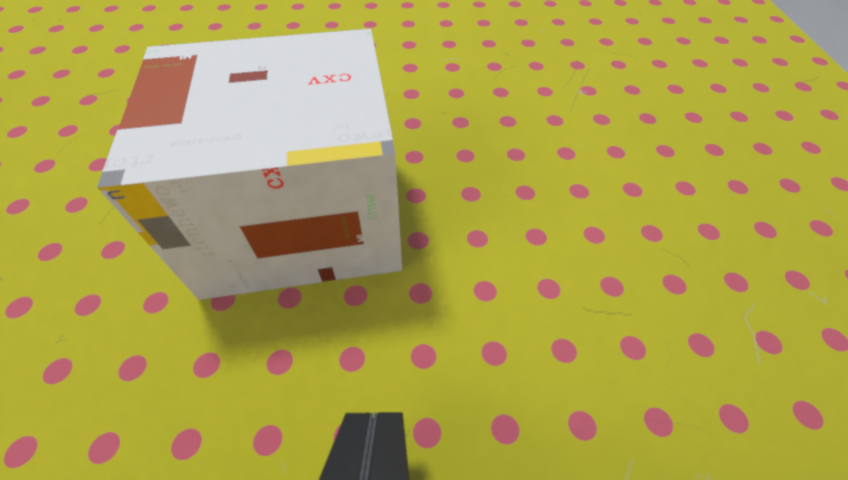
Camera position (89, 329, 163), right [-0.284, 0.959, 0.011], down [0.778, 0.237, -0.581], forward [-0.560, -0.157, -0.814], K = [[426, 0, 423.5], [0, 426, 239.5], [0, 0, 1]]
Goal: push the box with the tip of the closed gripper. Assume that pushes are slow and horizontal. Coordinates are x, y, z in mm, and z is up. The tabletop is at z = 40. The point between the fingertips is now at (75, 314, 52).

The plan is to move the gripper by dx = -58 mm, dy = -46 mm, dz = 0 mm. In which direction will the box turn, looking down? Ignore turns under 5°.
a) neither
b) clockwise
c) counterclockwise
a
